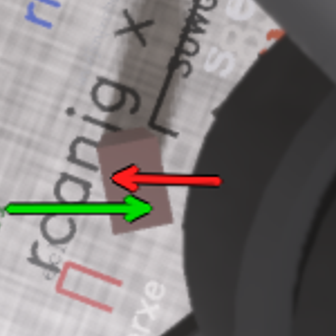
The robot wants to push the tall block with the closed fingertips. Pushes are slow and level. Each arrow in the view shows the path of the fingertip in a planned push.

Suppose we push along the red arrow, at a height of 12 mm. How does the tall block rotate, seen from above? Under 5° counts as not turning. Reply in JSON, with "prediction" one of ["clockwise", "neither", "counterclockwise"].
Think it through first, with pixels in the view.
The push goes from [217, 181] to [116, 178].
In the view, it goes mostly left.
The center of mass is at [130, 170]. Projected to the push's height, it's at [128, 161].
The push's line passes below the center of mass.
Pushing left, below the center of mass, turns it clockwise.
Answer: {"prediction": "clockwise"}
